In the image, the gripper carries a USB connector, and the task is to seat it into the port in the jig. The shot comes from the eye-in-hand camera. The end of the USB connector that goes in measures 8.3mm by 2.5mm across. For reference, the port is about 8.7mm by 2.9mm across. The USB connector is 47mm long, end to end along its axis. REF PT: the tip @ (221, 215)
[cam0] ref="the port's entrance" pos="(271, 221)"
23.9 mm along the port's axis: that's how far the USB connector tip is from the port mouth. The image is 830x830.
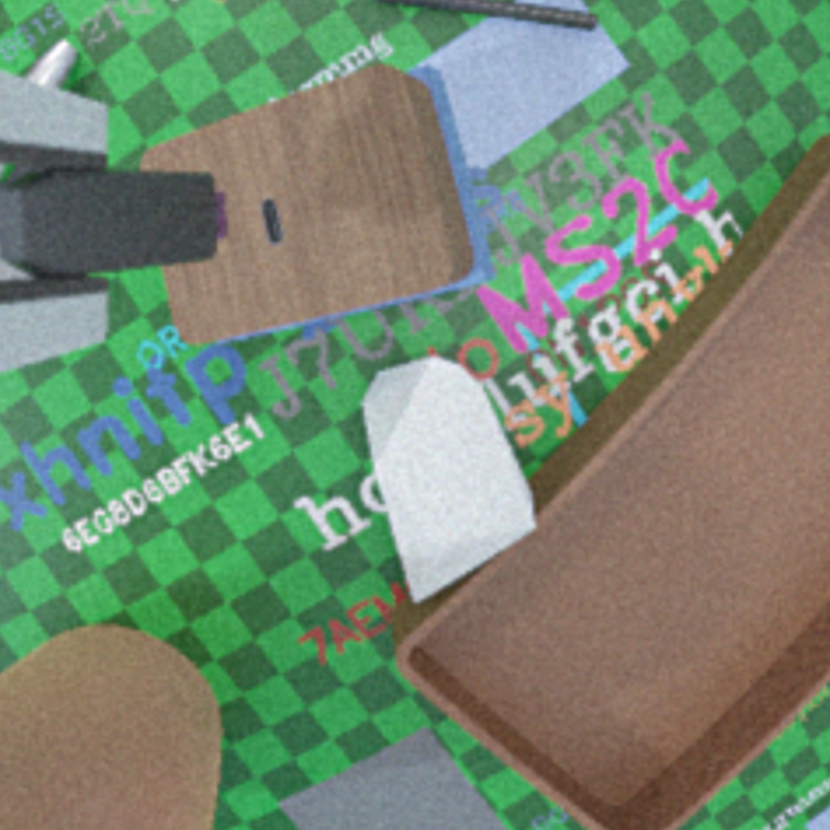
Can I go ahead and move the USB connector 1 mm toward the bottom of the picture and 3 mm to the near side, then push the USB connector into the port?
Not yet. That move goes the wrong way. Swing the USB connector's tail end 3° to the near side, pivoting on its tip. Twist it 15° counterclockwise, as seen from its tail end. Move the USB connector 1 mm toward the bottom of the picture and 3 mm to the far side. Then guide it straight in.

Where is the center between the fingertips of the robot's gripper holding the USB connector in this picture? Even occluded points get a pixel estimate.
(89, 222)

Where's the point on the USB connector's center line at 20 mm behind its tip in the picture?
(146, 218)

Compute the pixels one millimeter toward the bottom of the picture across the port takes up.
5.1

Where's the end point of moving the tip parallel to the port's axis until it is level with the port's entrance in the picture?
(284, 214)

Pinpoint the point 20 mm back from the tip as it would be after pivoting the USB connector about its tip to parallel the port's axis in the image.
(152, 215)
